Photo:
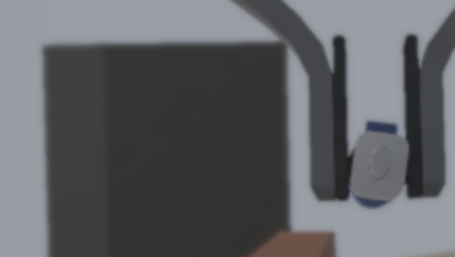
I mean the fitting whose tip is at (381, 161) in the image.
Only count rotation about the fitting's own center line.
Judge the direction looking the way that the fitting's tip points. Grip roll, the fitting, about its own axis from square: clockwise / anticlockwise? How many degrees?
9 degrees anticlockwise
